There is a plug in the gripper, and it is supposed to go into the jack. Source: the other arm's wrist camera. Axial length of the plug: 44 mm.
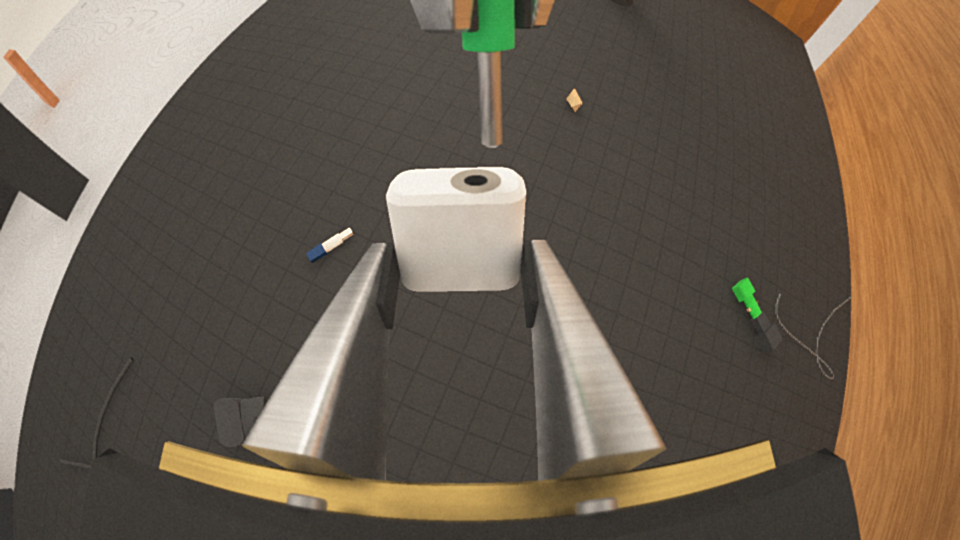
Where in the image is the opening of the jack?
(475, 180)
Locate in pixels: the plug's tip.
(492, 144)
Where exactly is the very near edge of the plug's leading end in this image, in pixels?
(492, 147)
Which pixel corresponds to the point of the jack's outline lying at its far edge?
(476, 175)
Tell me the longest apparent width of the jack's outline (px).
24
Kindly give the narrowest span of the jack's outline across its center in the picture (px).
11
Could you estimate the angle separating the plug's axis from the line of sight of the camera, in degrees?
66
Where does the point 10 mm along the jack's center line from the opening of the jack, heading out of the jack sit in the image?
(474, 130)
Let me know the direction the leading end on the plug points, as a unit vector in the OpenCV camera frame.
[0.04, 0.73, 0.68]
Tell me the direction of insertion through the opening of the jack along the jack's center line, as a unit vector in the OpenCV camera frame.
[0.01, 0.75, 0.67]
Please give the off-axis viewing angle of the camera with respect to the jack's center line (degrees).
62
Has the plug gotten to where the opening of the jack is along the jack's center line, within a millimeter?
No
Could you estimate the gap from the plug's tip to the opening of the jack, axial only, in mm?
7
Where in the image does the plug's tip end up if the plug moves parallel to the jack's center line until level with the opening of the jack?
(491, 176)
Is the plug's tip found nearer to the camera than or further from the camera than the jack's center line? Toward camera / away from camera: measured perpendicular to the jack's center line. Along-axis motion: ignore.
Further
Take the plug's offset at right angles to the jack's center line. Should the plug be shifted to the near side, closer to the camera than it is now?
Yes
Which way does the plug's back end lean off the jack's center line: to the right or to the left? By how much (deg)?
2° left
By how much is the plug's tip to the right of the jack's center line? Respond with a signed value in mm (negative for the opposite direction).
3
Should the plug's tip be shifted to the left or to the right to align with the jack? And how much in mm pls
3 mm left
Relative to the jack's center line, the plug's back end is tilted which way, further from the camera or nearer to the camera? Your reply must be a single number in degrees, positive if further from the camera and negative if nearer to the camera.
-1
